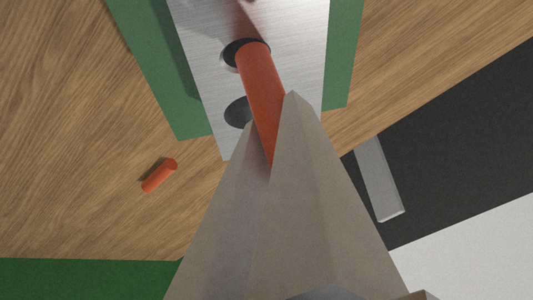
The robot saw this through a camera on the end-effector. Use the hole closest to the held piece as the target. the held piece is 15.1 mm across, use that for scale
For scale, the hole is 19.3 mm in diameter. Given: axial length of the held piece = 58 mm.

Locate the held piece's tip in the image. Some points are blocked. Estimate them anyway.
(252, 55)
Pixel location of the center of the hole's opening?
(245, 56)
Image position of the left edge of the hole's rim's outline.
(223, 61)
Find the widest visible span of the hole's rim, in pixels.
44
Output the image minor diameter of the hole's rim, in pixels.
30
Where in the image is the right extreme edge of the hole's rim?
(267, 51)
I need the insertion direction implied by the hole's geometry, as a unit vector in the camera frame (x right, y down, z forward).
[-0.19, -0.86, 0.47]
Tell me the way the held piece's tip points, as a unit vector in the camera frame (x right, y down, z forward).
[-0.26, -0.81, 0.53]
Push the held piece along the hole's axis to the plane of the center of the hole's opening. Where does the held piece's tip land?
(251, 51)
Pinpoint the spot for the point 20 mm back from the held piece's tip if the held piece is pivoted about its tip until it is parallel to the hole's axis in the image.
(260, 93)
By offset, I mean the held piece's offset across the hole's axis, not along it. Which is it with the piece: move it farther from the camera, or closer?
Move it farther from the camera, 2 mm.
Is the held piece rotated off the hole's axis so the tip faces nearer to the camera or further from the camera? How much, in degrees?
3.8° further
